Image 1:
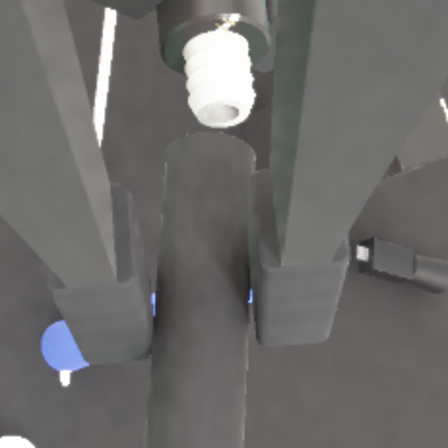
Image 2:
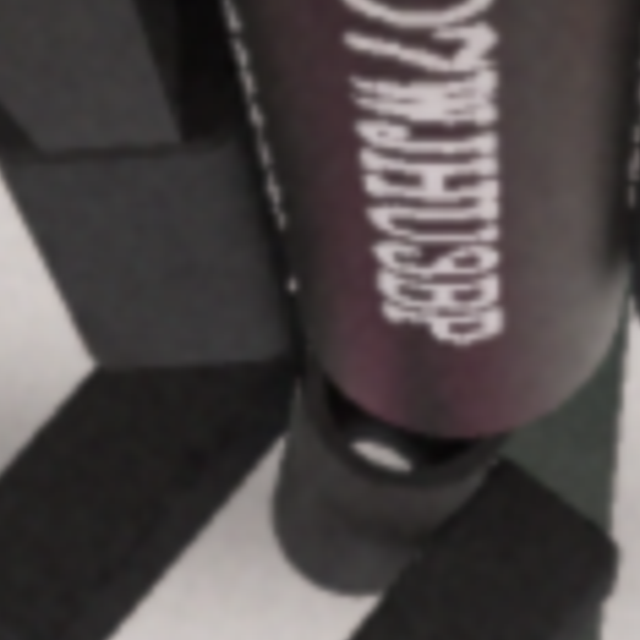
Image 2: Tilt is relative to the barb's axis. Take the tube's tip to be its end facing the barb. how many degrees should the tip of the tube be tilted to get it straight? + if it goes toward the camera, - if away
-6°
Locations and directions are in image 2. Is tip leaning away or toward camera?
toward
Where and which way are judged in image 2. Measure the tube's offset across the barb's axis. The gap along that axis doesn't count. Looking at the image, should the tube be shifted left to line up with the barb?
No
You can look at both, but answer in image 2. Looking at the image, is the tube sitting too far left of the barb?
Yes
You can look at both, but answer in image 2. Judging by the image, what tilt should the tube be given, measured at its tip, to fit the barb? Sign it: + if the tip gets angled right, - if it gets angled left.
-6°
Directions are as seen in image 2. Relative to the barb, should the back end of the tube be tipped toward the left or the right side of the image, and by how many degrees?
Toward the right side, 6 degrees
